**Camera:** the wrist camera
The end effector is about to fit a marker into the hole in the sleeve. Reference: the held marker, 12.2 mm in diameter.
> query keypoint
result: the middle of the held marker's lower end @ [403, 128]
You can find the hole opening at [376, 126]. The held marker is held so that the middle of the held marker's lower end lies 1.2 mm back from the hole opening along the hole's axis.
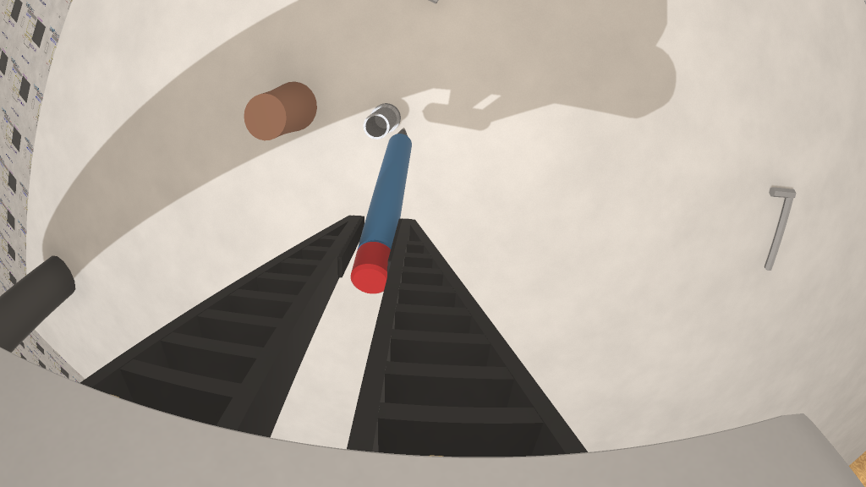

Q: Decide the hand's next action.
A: Swing the marker's back end 11 degrees toward the top of the picture, pivoting on its leading end. Move the marker 16 mm to the left and 1 mm toward the top of the picture. Then push it straight in.
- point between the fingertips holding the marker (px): [381, 225]
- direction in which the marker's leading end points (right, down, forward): [0.03, -0.62, 0.79]
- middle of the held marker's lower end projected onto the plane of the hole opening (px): [404, 128]
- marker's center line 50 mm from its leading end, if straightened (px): [390, 148]
